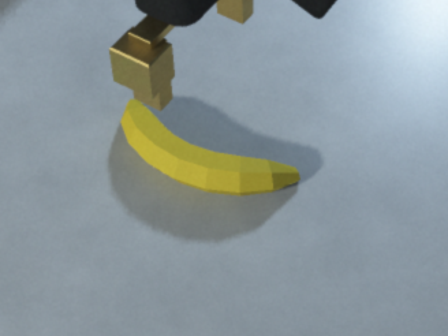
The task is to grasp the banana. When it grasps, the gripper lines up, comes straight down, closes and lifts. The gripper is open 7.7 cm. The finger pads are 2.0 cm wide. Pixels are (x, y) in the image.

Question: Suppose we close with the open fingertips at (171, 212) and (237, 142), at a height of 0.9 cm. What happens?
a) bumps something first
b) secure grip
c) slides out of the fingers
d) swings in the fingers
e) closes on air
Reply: b
